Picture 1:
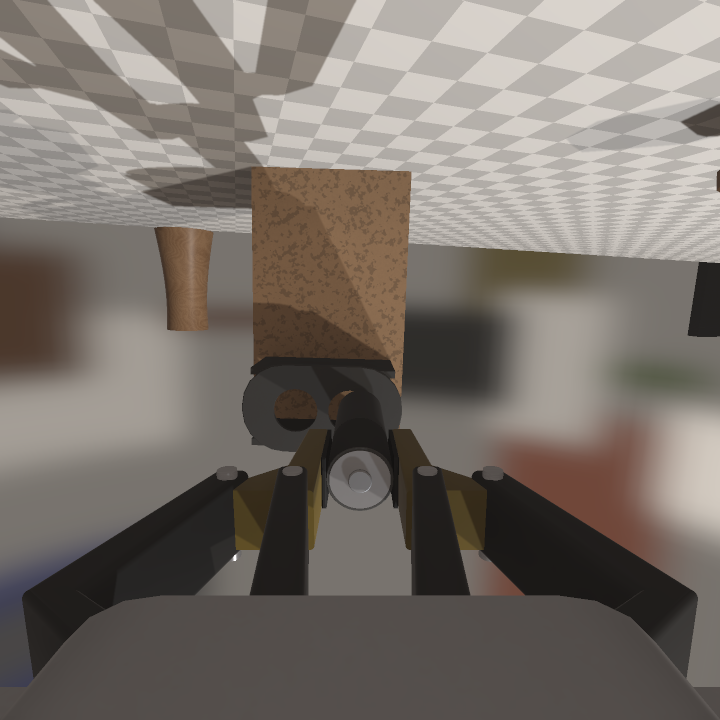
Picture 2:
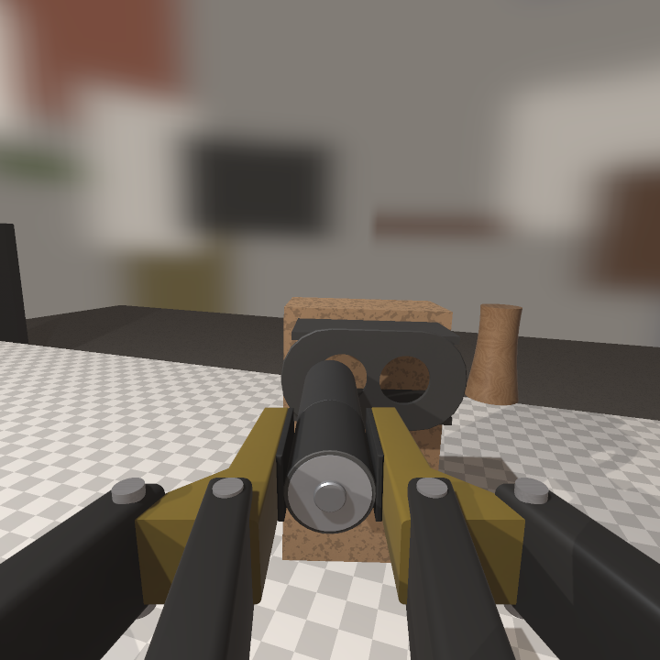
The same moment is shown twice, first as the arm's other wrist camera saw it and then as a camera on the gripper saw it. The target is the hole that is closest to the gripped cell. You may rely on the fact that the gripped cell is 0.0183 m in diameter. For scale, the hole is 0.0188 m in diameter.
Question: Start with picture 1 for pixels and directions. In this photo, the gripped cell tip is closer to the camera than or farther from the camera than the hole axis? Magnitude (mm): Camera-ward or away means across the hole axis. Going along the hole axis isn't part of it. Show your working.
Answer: Picture 1: tip at (359, 411), hole at (349, 412)
Picture 2: tip at (330, 384), hole at (341, 379)
Let g be the gap along the axis, d the offset away from picture 1's camera, and s the offset to the right in picture 1
s ≈ 4.2 mm
In picture 1 it looks -0.7 mm out along the axis: 0.28 g + 0.96 d - 0.04 s = -0.7
In picture 2 it looks 1.5 mm out along the axis: 0.32 g - 0.94 d - 0.13 s = 1.5
Solving: g = 2.6 mm, d = -1.3 mm
=> Closer, 1.3 mm
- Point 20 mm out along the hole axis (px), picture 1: (348, 427)
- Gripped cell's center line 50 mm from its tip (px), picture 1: (359, 458)
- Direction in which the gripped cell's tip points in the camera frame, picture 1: [0.00, -0.16, 0.99]
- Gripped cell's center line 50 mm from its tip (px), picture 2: (330, 455)
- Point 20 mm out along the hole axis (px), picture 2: (343, 399)
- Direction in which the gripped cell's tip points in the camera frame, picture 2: [0.00, -0.19, 0.98]
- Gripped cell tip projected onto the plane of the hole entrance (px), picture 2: (330, 381)
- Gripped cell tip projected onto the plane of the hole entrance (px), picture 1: (359, 409)
